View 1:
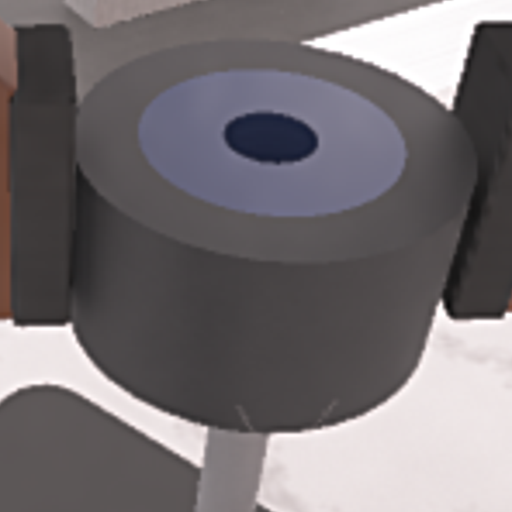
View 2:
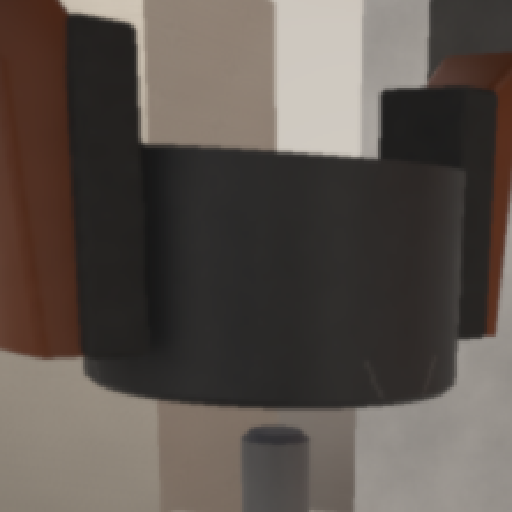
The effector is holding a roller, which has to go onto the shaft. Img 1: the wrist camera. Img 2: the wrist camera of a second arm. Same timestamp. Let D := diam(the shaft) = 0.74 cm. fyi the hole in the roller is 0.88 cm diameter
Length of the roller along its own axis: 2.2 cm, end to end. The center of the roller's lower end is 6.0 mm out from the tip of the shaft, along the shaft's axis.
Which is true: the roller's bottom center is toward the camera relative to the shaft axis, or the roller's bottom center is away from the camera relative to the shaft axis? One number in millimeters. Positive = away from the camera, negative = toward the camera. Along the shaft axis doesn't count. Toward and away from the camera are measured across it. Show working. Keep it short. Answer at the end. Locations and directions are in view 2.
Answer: View 2: bottom at (275, 380), shaft at (275, 430)
View 1: bottom at (243, 309), shaft at (256, 327)
Let g be the gap along the axis, d the offset away from view 2's camera, and s the offset to the right in view 2
s ≈ 0.0 mm
In view 2 it looks 5.1 mm out along the axis: 0.98 g + 0.18 d = 5.1
In view 1 it looks 1.7 mm out along the axis: 0.75 g + 0.62 d - 0.24 s = 1.7
Solving: g = 6.0 mm, d = -4.6 mm
So: -4.6
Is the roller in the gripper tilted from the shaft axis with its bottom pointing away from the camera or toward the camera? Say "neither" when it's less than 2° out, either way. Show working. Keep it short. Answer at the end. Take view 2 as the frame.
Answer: If it were straight, the roller would be seen about 82° from end-on
It's seen about 82° from end-on
Its top leans 82 - 82 = 0°
So: neither
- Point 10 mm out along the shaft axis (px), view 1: (268, 257)
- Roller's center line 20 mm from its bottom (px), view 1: (268, 150)
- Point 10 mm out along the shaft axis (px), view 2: (275, 336)
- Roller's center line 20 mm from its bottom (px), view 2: (274, 176)
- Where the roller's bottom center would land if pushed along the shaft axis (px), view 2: (275, 438)
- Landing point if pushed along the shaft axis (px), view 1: (236, 350)
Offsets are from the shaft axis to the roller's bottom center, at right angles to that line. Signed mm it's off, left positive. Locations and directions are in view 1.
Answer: 1.7 mm
